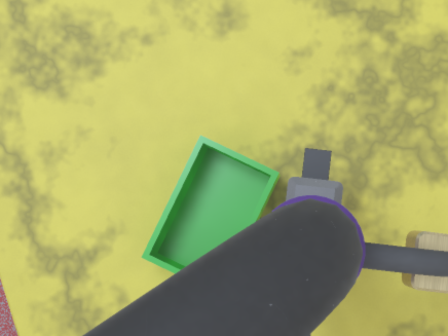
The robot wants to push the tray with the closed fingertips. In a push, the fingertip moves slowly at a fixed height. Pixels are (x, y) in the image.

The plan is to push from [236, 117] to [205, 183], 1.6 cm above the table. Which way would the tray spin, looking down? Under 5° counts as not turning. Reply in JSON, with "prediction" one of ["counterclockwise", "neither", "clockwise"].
{"prediction": "counterclockwise"}
